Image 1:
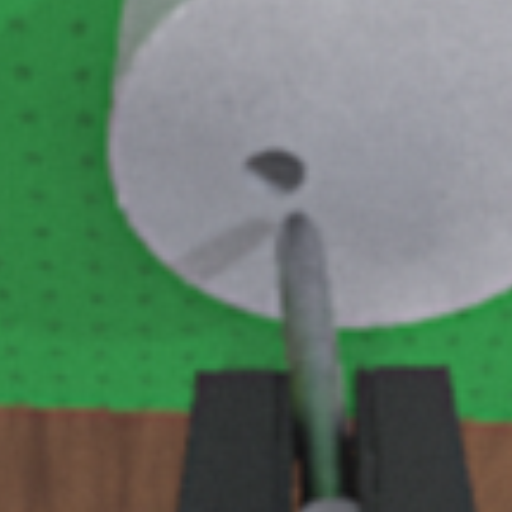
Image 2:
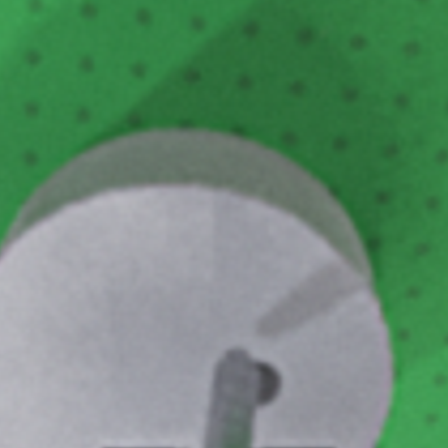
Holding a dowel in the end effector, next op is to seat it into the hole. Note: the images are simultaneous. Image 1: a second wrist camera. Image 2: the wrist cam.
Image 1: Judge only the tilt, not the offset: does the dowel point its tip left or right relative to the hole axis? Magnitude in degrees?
3 degrees left

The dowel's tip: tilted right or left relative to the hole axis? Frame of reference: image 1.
left

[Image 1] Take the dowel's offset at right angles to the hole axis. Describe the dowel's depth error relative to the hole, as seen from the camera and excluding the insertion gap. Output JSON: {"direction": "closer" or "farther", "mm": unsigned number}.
{"direction": "farther", "mm": 6.8}

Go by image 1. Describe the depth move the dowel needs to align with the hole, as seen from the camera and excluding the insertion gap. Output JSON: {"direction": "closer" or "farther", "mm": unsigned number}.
{"direction": "closer", "mm": 6.8}

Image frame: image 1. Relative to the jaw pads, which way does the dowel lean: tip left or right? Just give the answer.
left

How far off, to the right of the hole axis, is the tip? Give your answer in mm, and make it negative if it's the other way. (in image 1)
3.1

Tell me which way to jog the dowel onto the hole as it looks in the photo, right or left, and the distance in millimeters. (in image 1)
Left, 3.1 millimeters
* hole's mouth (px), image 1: (274, 174)
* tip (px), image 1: (296, 222)
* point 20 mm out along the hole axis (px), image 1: (276, 278)
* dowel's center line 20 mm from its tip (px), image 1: (308, 328)
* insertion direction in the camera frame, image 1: [-0.03, -0.77, 0.63]
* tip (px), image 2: (237, 359)
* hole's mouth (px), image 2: (254, 384)
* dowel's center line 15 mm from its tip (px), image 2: (231, 411)
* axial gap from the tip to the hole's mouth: 3.2 mm
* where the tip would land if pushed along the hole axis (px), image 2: (237, 349)
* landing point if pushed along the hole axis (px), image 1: (296, 206)
